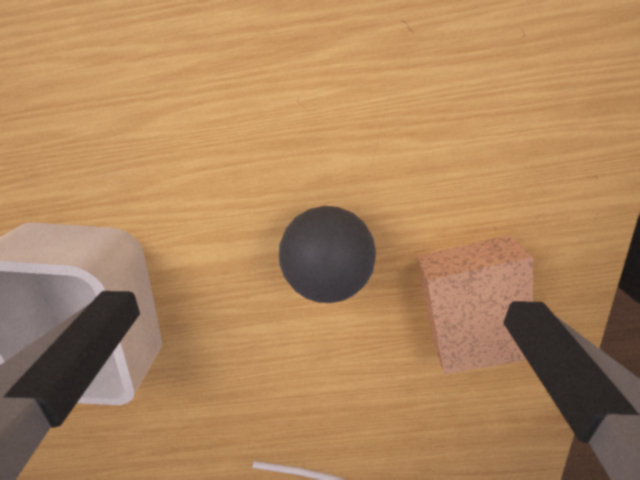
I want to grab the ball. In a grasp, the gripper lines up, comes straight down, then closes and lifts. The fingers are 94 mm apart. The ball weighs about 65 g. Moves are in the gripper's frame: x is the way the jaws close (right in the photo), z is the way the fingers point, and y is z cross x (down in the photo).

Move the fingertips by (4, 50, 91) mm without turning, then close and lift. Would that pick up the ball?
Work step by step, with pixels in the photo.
Open fingertips: (244, 269) and (414, 274)
Their height above the table: 52 mm
Way in: clear.
The fingers overlap it by 7 mm from their tips.
They meet a corner or a slope.
That's too steep for friction to hold.
Answer: No.

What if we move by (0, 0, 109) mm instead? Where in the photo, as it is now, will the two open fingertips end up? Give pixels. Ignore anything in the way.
(236, 172) and (412, 176)

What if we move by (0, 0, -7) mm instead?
(124, 321) and (518, 332)
